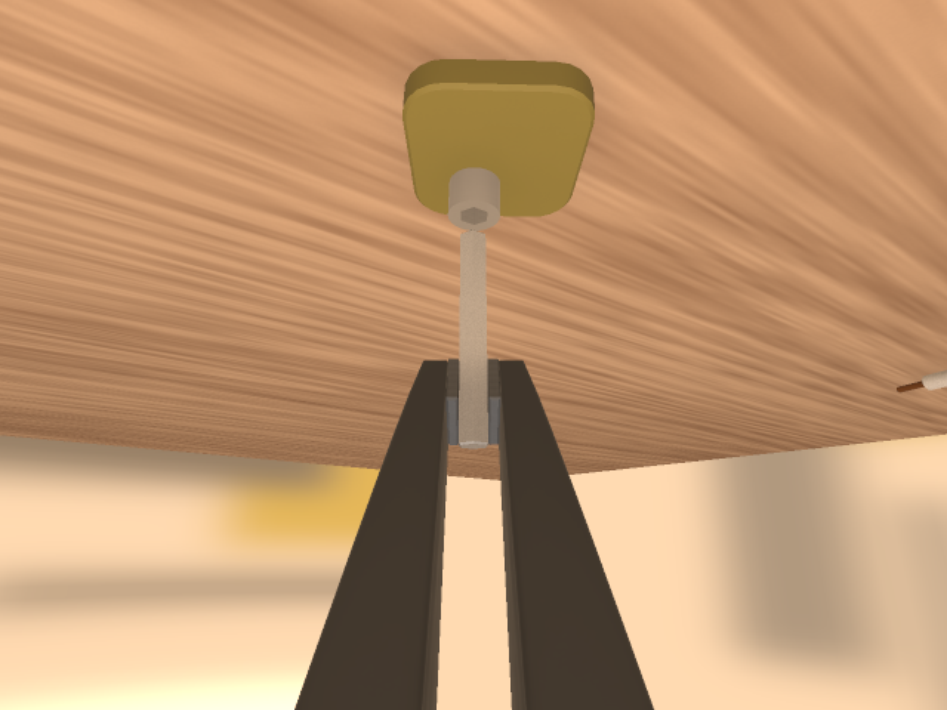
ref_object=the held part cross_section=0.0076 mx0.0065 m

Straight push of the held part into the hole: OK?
Yes. It's lined up and straight, so slide it straight in.
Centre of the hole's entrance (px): [473, 216]
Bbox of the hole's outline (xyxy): [460, 207, 487, 224]
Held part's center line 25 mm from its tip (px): [473, 324]
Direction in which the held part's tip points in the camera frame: [0.00, -0.94, 0.35]
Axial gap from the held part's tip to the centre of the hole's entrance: 6.4 mm
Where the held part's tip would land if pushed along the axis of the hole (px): [473, 216]
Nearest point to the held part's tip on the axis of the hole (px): [473, 237]
